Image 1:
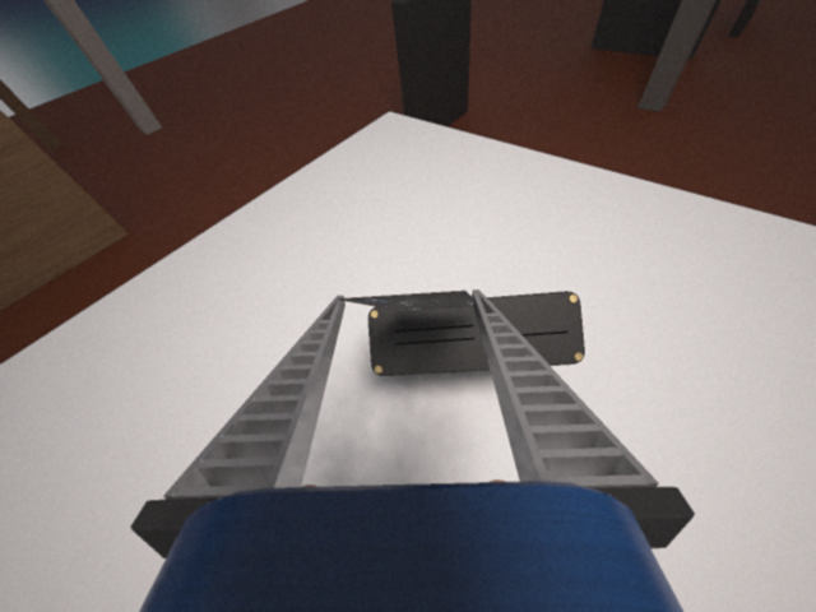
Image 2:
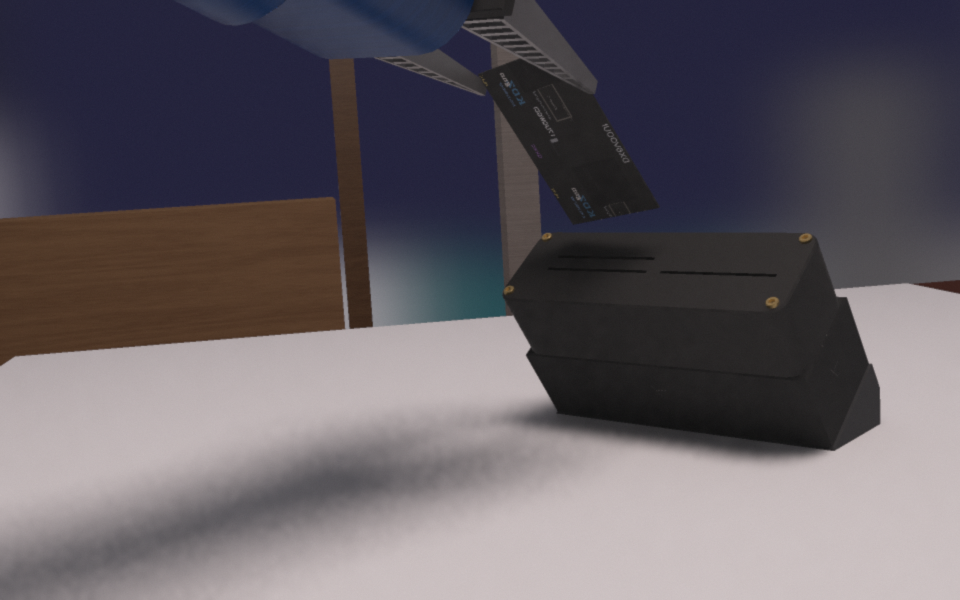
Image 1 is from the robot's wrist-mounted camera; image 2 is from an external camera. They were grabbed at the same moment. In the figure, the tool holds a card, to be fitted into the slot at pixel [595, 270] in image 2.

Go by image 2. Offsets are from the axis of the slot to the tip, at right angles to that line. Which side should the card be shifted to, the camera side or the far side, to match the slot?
The camera side, 13.0 mm.

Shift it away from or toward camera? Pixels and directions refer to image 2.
Toward

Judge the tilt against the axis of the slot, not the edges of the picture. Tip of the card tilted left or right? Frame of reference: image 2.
Right

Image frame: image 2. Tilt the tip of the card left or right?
Left

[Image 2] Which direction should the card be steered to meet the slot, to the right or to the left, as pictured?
It should be steered to the left.

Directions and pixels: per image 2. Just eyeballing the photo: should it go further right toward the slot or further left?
It should go further left.

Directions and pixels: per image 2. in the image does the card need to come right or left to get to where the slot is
left

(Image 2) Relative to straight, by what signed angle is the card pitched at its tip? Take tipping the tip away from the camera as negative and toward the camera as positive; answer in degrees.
+11°

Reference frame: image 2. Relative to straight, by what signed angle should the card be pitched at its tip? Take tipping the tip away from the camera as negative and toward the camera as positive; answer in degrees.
-11°

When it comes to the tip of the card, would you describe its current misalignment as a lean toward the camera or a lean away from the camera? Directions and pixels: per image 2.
Toward

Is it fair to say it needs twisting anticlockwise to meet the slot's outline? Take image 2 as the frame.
Yes

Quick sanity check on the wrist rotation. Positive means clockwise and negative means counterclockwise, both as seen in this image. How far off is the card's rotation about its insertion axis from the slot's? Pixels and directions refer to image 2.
2°

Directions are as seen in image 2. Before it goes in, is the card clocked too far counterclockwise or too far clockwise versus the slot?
clockwise
